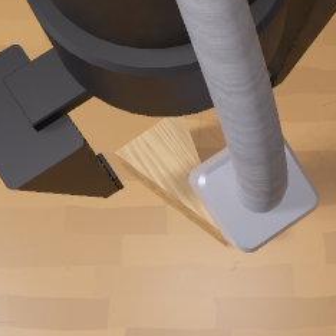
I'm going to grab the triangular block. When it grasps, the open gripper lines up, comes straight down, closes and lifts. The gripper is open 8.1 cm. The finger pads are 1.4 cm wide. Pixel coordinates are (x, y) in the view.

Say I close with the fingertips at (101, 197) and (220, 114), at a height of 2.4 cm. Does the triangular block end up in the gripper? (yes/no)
yes
